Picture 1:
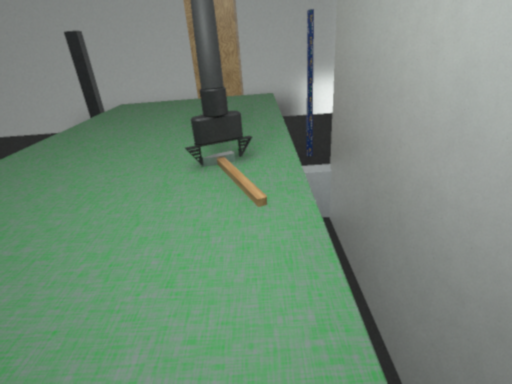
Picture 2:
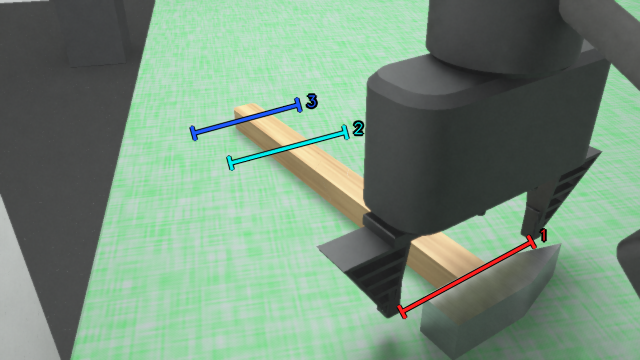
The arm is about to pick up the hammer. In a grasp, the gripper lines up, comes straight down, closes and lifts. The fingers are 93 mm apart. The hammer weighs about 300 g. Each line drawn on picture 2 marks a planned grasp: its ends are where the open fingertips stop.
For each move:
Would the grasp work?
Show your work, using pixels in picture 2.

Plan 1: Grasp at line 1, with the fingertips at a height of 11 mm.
Open fingertips: (401, 311) and (531, 241)
Way in: clear.
The fingers overlap it by 5 mm from their tips.
Width at the pads: 19 mm
Once gripped, the pads press on it head-on.
Weight: about 300 g
Center of mass: (456, 273), 5 mm horizontally from the middle of where it's gripped
The pads can hold that.
Answer: Yes.
